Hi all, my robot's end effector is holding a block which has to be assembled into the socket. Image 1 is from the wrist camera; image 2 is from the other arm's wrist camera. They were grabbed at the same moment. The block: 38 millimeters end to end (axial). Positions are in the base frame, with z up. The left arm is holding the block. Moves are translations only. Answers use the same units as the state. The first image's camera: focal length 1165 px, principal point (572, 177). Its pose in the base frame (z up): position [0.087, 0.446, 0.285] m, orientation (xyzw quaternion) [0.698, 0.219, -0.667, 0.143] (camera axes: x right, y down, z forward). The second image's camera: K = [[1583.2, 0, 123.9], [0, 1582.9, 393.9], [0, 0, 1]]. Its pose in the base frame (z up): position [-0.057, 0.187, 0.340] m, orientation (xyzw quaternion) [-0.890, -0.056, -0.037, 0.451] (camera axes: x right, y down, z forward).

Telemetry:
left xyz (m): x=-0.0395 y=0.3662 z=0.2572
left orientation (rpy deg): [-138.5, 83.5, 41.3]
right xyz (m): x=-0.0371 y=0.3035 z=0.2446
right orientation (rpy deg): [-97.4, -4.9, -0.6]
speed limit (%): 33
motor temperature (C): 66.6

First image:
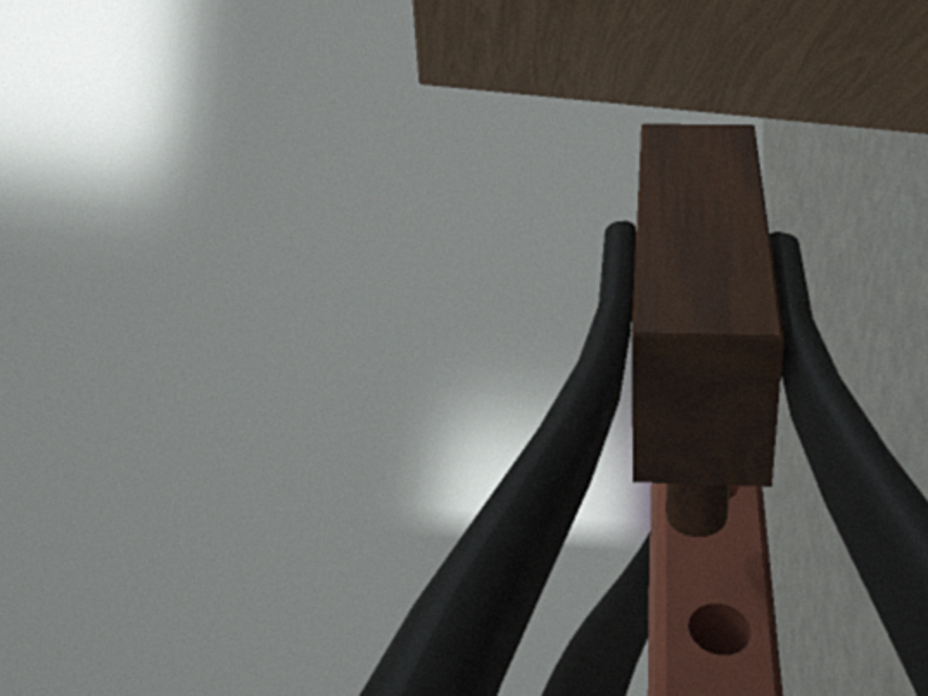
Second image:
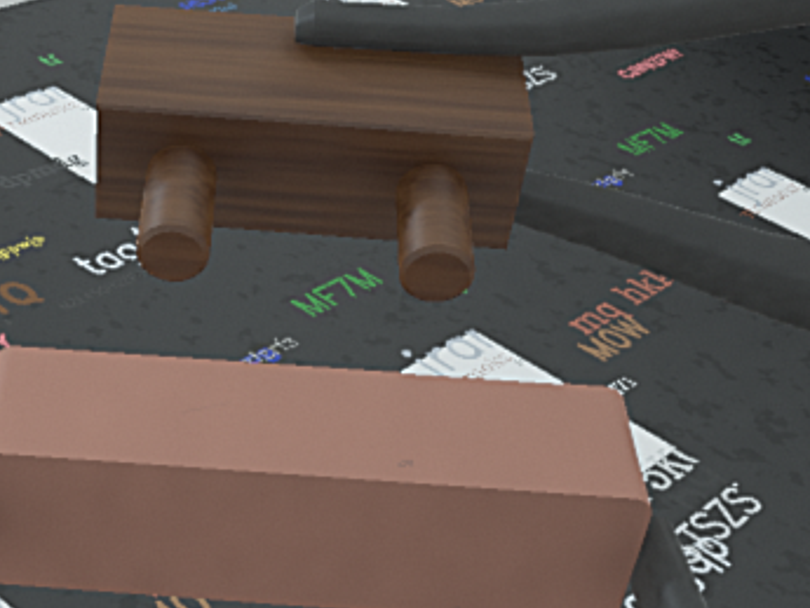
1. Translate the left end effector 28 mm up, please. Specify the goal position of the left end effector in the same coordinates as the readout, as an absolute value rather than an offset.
x=-0.0395 y=0.3662 z=0.2852

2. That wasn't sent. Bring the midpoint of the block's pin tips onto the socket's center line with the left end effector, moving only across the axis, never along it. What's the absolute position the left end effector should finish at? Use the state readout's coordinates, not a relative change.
x=-0.0382 y=0.3666 z=0.2523
